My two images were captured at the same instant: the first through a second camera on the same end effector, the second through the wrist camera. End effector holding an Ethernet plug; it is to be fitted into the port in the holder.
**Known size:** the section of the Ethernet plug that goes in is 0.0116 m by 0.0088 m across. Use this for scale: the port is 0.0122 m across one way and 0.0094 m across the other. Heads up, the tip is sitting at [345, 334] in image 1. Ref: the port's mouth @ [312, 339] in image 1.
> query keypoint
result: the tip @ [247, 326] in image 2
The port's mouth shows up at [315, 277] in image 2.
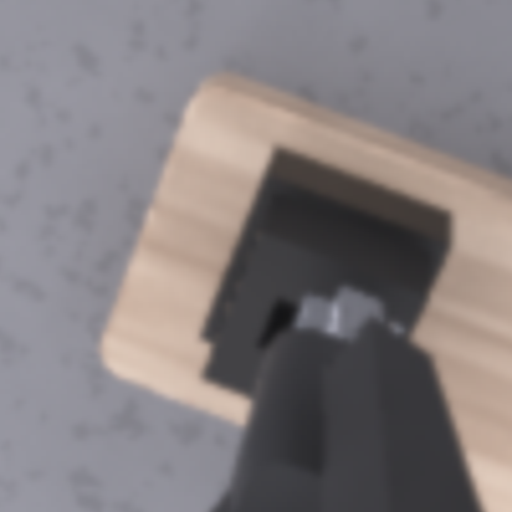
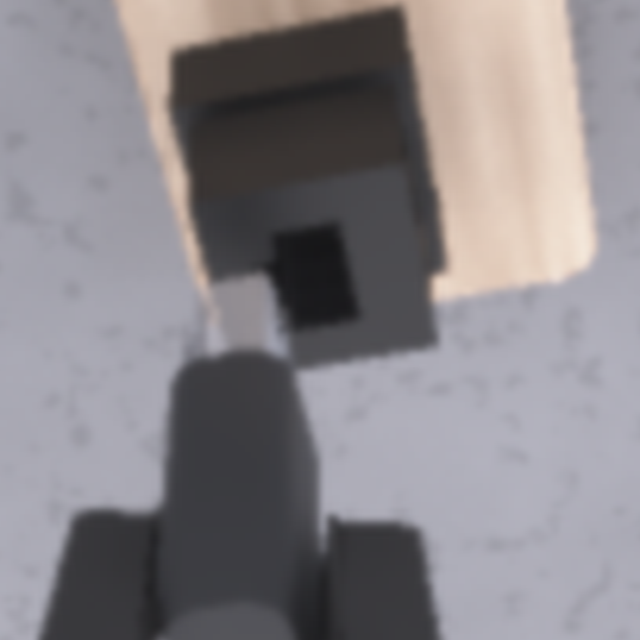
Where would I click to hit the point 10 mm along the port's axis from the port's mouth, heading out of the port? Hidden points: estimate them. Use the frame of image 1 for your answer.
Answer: [305, 371]
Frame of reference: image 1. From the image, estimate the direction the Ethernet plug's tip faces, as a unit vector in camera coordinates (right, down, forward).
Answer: [0.21, -0.42, 0.88]
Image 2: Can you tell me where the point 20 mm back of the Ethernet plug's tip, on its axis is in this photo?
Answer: [244, 457]
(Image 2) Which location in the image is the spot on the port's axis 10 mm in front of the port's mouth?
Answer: [317, 335]
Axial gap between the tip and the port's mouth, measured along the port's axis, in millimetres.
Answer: 10.1 mm
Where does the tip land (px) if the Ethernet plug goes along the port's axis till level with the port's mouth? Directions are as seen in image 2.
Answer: [248, 268]
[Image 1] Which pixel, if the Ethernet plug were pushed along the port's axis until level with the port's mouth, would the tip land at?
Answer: [350, 303]
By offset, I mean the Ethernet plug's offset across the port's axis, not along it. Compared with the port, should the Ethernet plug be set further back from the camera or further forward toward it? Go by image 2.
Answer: Further back
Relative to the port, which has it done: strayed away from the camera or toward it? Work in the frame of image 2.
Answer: toward
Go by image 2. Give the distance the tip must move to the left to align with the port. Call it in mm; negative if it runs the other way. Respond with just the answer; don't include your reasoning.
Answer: -6.8
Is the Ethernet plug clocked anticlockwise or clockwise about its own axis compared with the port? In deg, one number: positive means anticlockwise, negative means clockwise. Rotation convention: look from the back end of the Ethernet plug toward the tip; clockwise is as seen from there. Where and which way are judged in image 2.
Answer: 2
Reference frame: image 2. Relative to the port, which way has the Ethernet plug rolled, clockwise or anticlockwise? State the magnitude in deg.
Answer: 2° anticlockwise
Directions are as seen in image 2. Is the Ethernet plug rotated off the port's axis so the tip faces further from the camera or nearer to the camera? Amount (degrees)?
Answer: 0°
